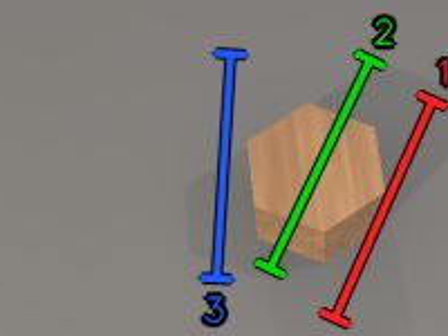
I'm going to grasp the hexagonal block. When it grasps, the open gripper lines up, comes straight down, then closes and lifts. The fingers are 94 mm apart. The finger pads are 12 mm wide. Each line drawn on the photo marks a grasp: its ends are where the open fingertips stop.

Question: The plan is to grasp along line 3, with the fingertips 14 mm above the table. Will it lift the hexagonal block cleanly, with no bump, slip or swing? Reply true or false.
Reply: false
